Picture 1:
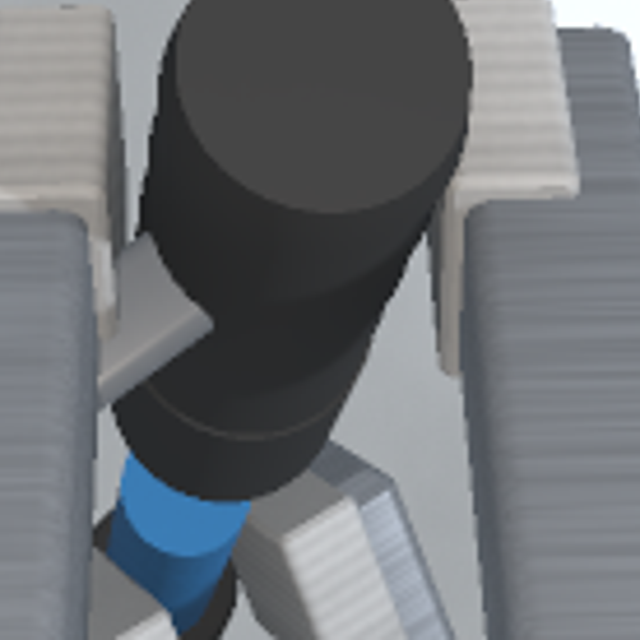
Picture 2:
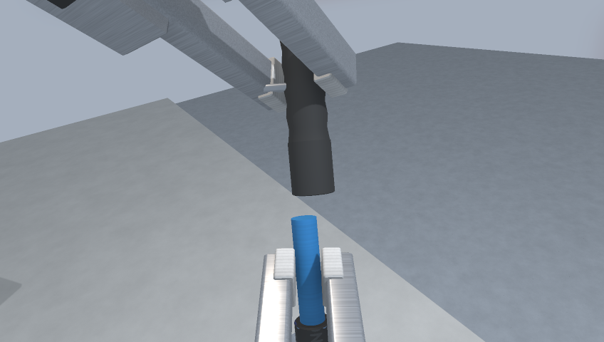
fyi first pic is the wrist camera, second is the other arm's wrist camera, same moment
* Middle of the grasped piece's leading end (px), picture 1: (224, 380)
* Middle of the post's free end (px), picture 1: (187, 484)
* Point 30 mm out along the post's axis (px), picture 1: (215, 392)
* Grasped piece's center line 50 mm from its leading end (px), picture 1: (290, 171)
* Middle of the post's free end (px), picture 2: (303, 217)
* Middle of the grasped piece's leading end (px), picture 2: (313, 193)
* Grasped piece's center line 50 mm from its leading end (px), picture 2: (303, 69)
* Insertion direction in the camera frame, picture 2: [0.09, 0.99, 0.06]
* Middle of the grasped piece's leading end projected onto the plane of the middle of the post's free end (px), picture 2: (315, 215)
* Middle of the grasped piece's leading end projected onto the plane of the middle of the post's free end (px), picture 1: (215, 408)
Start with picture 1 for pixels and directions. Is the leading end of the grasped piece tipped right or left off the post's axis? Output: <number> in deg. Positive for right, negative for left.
0
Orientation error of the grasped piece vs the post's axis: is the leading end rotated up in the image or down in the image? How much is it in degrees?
0°
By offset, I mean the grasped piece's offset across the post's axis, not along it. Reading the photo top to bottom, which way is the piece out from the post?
Toward the top
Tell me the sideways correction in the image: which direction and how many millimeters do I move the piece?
Left, 2.2 mm
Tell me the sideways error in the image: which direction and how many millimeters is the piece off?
Right, 2.2 mm
